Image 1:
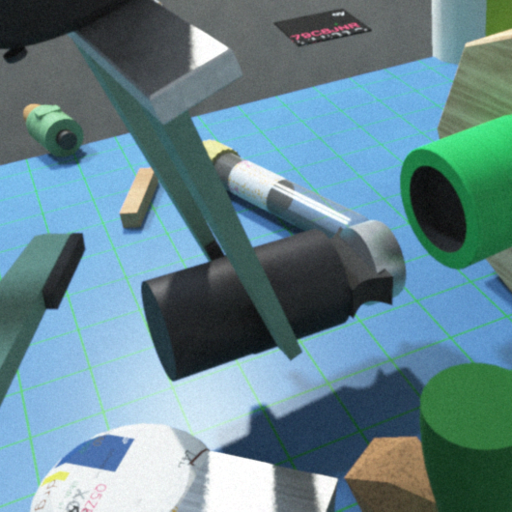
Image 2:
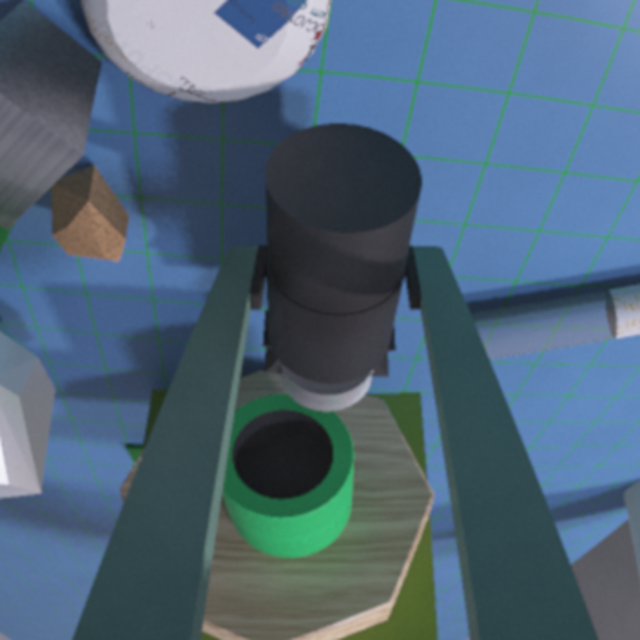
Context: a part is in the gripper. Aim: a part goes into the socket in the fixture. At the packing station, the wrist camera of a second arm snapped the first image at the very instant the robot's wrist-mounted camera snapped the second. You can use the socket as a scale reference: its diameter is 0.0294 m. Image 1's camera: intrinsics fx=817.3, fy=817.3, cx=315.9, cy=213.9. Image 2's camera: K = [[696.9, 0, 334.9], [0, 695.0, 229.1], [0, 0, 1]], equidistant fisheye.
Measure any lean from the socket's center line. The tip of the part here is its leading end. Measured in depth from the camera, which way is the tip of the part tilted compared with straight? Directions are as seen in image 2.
Away from the camera
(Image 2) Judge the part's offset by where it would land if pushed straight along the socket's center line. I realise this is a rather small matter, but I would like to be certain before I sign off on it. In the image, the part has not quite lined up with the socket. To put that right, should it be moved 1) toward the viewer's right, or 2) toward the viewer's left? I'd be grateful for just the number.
2
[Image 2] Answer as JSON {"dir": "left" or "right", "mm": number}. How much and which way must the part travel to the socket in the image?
{"dir": "left", "mm": 14}
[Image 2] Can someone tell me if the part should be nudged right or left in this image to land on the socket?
It should be nudged left.
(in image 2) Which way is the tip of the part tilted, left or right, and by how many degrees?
Left, 3.0 degrees
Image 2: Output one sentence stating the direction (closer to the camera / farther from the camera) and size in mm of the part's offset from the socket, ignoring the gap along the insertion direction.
The part is 20 mm farther from the camera.
